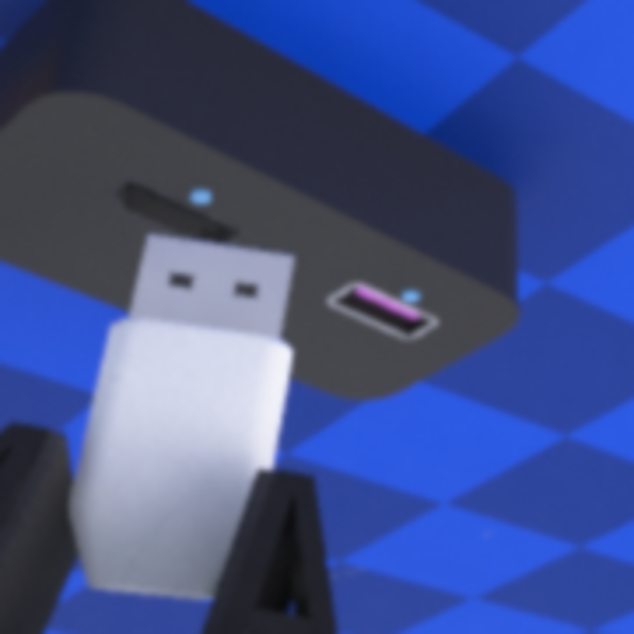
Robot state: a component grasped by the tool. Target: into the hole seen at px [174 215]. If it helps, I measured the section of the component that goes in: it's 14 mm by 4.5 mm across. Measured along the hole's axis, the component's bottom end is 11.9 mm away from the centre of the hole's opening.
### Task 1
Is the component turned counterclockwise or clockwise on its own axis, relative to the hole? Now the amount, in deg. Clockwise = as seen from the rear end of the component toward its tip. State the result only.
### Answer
Counterclockwise, 31°
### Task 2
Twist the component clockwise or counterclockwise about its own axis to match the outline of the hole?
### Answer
Clockwise
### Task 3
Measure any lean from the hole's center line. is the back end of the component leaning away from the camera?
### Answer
yes
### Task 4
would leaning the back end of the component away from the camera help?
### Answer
no
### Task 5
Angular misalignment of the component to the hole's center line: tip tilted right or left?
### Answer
Right
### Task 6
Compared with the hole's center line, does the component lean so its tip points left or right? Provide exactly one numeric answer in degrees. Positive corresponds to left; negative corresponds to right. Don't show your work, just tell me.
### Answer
-2
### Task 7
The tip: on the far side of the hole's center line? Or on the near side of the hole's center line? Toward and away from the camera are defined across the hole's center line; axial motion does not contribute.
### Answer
Near side
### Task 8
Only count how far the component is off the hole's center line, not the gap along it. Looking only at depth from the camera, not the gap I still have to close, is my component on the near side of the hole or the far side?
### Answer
It's on the near side.
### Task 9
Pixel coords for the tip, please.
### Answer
(222, 250)
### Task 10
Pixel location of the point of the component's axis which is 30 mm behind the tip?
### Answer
(155, 571)
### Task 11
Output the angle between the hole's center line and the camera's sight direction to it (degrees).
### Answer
55°
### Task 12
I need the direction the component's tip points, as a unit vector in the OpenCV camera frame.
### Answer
[0.08, -0.89, 0.45]
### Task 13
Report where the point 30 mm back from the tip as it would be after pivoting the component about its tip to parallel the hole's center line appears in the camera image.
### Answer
(173, 549)
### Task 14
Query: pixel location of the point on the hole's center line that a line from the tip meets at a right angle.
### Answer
(156, 308)
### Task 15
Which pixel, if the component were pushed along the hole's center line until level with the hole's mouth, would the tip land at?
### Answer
(237, 155)
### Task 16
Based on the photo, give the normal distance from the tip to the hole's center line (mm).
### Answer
14 mm
